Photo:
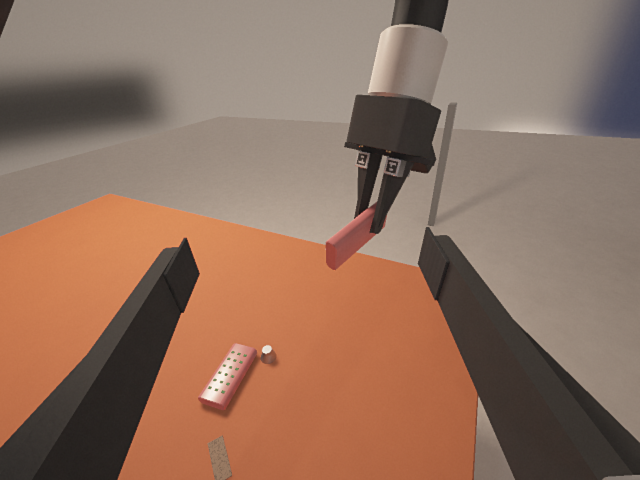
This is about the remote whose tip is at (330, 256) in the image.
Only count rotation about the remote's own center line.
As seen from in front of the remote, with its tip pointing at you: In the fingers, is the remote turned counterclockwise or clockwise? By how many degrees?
11° clockwise

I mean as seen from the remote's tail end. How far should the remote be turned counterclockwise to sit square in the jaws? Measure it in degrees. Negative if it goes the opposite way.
-11

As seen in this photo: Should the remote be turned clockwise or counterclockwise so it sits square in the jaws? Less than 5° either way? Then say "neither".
Counterclockwise
